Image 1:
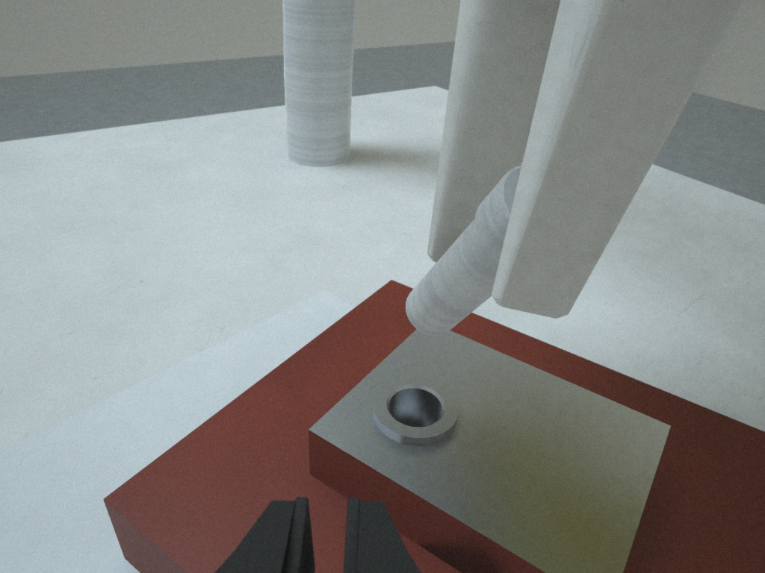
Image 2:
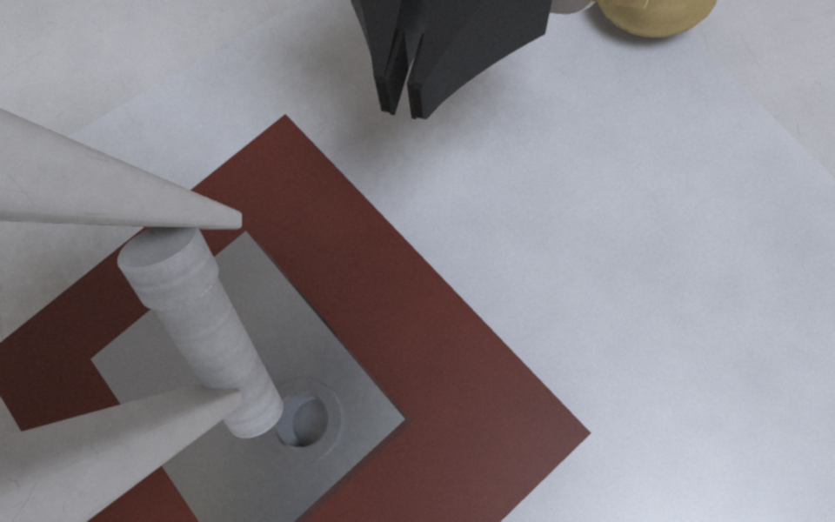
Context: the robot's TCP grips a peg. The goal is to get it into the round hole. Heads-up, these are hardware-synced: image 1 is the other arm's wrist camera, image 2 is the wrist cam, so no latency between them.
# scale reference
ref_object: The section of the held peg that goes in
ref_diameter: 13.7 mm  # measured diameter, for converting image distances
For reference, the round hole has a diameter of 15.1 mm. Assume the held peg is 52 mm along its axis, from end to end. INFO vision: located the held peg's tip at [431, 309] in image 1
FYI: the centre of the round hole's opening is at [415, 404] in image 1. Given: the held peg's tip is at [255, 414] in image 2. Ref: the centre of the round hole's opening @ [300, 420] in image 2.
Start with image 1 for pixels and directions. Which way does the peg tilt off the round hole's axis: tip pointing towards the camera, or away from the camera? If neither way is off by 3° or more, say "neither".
Away

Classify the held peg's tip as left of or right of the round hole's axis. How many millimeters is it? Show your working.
Tip at [431, 309], round hole at [415, 404]
Gap along the axis ≈ 33.0 mm
Pushed straight in, it lands at [419, 403]
Its miss has a component of 3.8 px right
Scale that way ≈ 3.54 px/mm
Offset = 3.8 / 3.54 = 1.1 mm
Final answer: Right, 1.1 mm
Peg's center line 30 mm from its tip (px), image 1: [485, 257]
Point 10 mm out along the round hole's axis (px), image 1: [418, 378]
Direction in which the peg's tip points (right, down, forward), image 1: [-0.29, 0.39, 0.87]
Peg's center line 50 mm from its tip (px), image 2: [161, 250]
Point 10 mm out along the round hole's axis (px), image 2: [289, 418]
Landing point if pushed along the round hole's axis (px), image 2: [296, 421]
